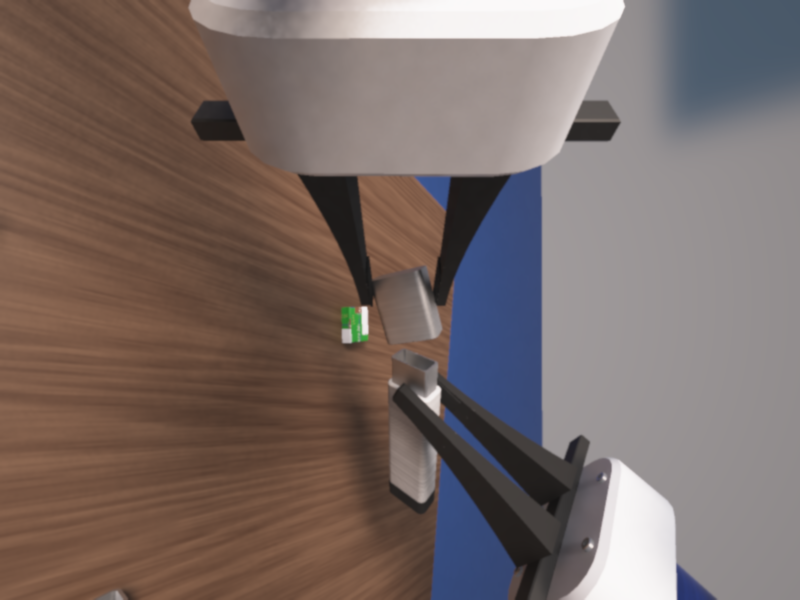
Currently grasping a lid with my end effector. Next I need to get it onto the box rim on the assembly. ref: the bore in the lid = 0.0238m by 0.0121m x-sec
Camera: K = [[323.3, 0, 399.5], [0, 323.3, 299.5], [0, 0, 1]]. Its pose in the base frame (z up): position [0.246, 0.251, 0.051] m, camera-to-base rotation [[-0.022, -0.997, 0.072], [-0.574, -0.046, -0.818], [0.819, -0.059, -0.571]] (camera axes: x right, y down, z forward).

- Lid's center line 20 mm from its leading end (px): x=404, y=298
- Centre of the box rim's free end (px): x=414, y=359
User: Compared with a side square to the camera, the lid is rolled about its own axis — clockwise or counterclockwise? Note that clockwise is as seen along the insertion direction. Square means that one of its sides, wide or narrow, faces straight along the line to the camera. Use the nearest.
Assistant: Clockwise
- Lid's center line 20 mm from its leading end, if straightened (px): x=415, y=299
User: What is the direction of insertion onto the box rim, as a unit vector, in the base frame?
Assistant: [-0.89, -0.36, -0.28]
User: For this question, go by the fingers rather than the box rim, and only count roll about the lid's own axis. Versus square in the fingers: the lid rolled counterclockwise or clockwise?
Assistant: Clockwise
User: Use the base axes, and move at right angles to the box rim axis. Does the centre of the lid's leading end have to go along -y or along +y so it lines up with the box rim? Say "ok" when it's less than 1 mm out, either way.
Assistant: ok
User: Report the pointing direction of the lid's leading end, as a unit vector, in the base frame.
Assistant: [-0.94, -0.35, 0.05]
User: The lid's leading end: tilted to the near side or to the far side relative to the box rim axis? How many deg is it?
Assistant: 11° to the near side
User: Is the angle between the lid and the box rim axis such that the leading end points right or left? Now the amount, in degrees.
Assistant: 16° right
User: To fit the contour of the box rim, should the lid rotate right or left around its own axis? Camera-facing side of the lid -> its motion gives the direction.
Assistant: Left
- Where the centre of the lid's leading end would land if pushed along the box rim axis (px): x=414, y=360
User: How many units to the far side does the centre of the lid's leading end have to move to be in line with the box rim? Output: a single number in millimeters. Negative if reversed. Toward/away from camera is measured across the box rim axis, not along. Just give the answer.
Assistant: 0.3
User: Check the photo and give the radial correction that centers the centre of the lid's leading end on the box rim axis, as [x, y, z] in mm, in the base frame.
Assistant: [0.1, -0.2, -0.2]
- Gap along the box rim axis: 13.8 mm
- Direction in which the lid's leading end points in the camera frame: [0.26, 0.95, 0.19]
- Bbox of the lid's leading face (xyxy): [385, 327, 443, 346]
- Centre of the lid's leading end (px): x=415, y=336
